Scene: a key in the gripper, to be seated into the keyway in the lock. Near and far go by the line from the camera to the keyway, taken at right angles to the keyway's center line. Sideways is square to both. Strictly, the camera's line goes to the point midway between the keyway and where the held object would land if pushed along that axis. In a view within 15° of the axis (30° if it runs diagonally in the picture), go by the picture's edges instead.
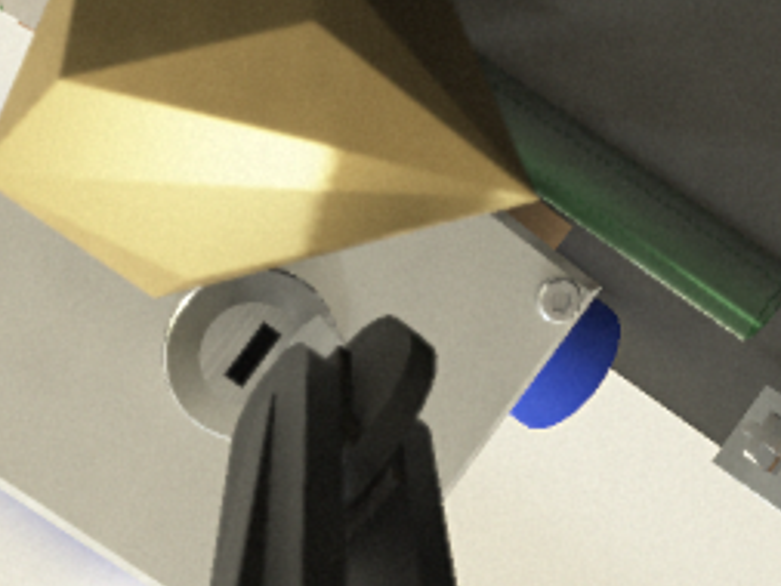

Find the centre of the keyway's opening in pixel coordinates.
[252, 354]

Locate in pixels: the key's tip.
[303, 340]

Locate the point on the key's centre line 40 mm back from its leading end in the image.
[369, 434]

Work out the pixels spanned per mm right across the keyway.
7.4

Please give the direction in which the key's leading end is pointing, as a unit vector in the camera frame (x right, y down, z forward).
[-0.17, -0.07, 0.98]

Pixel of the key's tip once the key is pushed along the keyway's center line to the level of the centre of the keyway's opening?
[303, 340]

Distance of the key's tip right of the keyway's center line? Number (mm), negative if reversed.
6.9

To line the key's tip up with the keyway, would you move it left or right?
left

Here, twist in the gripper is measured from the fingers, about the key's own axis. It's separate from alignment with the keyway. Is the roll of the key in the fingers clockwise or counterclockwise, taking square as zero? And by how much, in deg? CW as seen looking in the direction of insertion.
clockwise, 3 degrees

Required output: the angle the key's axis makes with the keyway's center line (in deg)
0 degrees
